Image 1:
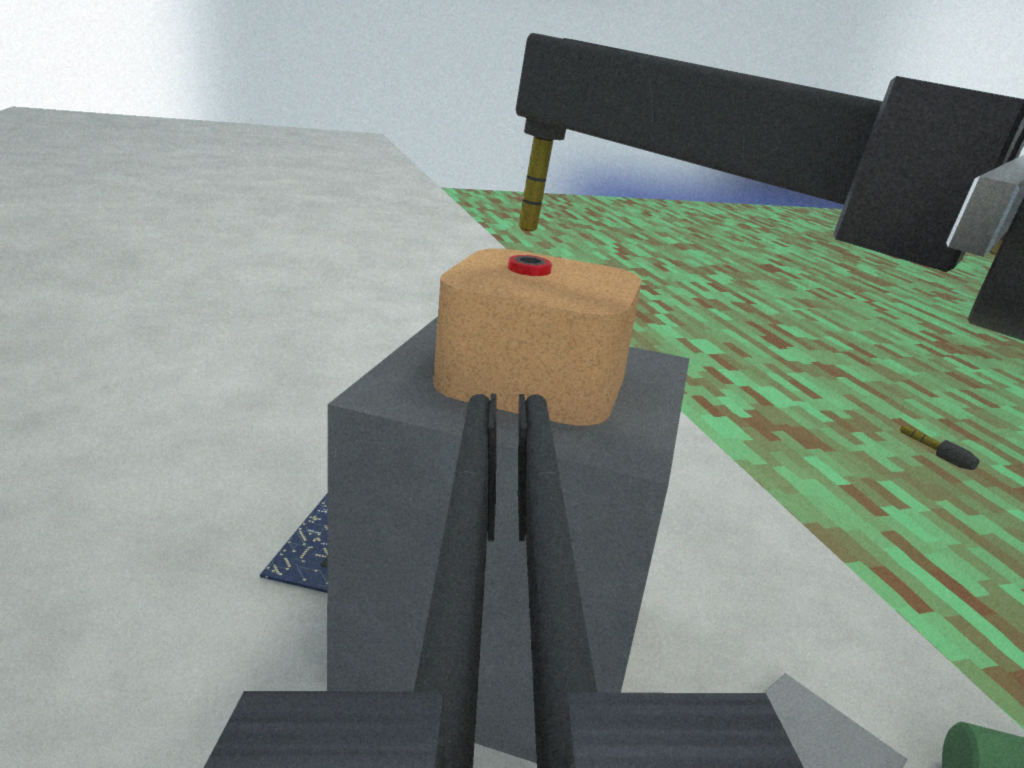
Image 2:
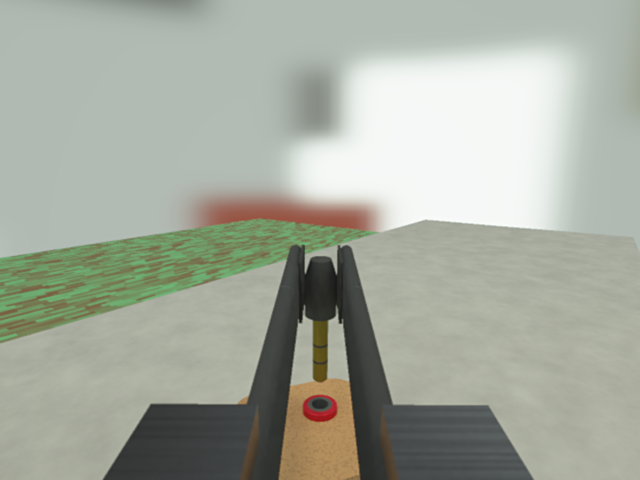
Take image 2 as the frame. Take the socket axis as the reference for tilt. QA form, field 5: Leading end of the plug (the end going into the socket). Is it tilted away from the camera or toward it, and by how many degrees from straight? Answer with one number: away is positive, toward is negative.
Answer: 4°

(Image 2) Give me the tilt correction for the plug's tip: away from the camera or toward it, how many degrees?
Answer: Toward the camera, 4°

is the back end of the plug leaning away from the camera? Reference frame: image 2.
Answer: no

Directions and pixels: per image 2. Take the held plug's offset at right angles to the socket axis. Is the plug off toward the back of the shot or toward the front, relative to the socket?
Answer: Toward the back

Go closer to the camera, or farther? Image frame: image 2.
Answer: Closer.
